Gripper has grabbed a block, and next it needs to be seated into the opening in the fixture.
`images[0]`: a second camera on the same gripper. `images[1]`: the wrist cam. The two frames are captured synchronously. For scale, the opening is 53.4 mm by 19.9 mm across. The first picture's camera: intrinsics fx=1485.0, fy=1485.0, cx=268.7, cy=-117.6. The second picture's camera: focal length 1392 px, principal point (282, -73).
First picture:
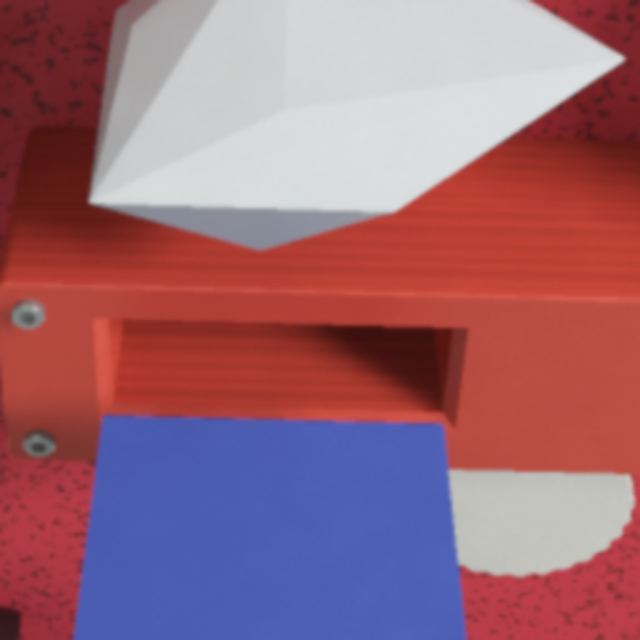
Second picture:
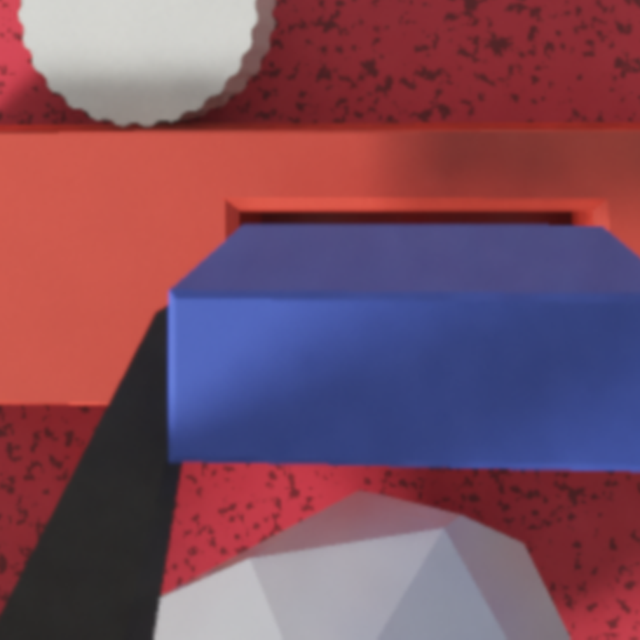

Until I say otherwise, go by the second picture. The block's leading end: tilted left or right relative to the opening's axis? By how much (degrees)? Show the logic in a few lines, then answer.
Leading end at (421, 284)
50 mm back along its center line: (422, 357)
If it were straight, that would be at (422, 354)
The difference has a component of 0.1 px left
At about 9.63 px/mm, that's 0.1 / 9.63 = 0.0 mm
Its rear end leans asin(0.0 / 50) = 0° that way
=> 0 degrees

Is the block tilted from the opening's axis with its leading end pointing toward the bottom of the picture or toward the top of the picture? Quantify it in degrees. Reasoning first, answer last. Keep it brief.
Leading end at (421, 284)
50 mm back along its center line: (422, 357)
If it were straight, that would be at (422, 354)
The difference has a component of 3.1 px toward the bottom of the picture
At about 9.88 px/mm, that's 3.1 / 9.88 = 0.3 mm
Its rear end leans asin(0.3 / 50) = 0° that way
=> 0 degrees

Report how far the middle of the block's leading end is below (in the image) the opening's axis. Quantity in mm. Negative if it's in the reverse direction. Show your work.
Leading end at (421, 284), opening at (415, 279)
Gap along the axis ≈ 13.3 mm
Pushed straight in, it lands at (421, 271)
Its miss has a component of 8.2 px toward the top of the picture
Scale that way ≈ 6.86 px/mm
Offset = 8.2 / 6.86 = 1.2 mm
=> -1.2
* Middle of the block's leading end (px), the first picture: (272, 452)
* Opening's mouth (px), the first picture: (279, 376)
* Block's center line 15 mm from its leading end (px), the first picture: (270, 542)
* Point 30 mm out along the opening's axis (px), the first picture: (277, 548)
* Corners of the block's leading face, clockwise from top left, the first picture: (108, 415), (437, 423), (430, 489), (111, 481)
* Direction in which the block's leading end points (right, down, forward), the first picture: [0.01, -0.52, 0.86]
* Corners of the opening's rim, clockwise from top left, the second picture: (237, 211), (595, 212), (599, 350), (237, 346)
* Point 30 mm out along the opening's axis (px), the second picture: (414, 313)
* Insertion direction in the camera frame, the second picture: [0.10, 0.11, 0.99]
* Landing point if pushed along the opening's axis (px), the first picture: (273, 381)
